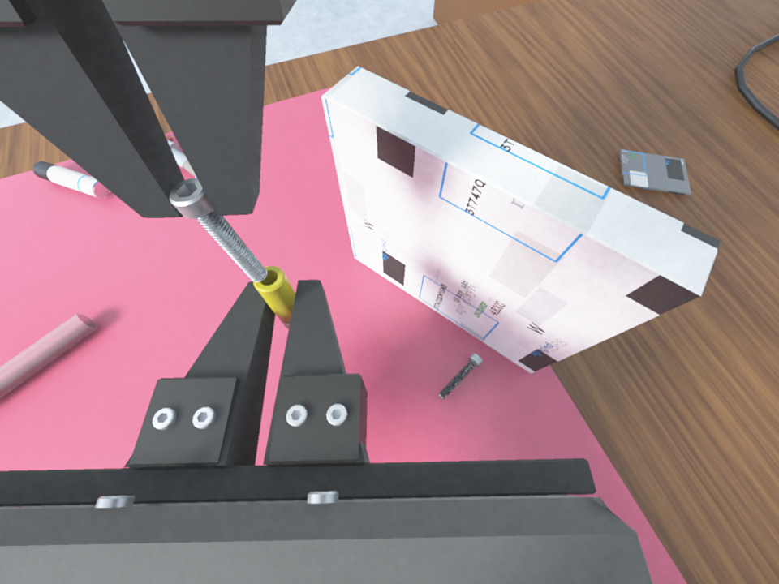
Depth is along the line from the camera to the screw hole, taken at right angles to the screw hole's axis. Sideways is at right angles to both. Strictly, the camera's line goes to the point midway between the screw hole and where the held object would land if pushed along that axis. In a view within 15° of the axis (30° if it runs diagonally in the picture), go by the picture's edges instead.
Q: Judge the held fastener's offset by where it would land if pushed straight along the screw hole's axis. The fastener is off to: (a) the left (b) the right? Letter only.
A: a

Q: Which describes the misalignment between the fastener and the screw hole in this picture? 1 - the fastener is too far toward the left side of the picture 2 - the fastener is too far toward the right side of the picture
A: 1

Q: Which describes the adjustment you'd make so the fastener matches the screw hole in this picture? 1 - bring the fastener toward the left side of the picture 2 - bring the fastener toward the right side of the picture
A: 2

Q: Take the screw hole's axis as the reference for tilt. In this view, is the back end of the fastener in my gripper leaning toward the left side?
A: Yes

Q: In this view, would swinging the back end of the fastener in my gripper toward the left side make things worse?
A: Yes
